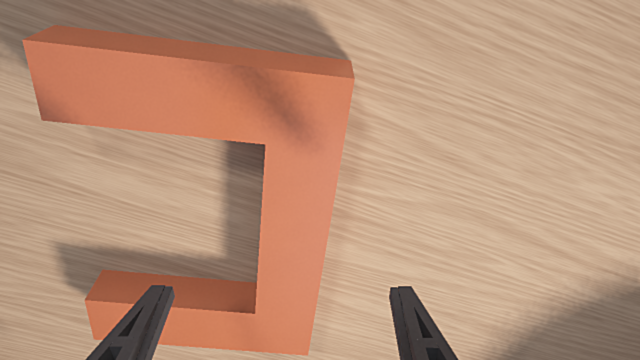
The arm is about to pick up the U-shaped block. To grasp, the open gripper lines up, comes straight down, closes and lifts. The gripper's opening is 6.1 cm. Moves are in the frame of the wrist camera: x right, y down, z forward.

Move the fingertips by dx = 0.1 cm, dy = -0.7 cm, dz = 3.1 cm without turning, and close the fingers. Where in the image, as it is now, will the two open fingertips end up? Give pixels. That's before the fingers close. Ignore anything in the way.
[206, 249] and [377, 250]

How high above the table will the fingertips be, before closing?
1.9 cm

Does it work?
No.

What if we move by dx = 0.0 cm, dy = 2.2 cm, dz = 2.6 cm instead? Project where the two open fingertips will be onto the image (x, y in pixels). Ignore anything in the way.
[199, 335] and [377, 336]

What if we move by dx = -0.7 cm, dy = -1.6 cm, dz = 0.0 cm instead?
[150, 234] and [365, 235]

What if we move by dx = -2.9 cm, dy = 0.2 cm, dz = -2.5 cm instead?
[7, 326] and [277, 327]

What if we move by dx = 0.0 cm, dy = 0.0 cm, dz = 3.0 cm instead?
[202, 269] and [375, 269]

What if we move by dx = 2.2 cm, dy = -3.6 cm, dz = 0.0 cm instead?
[252, 163] and [466, 165]

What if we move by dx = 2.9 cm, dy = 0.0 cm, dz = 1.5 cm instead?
[282, 278] and [474, 279]
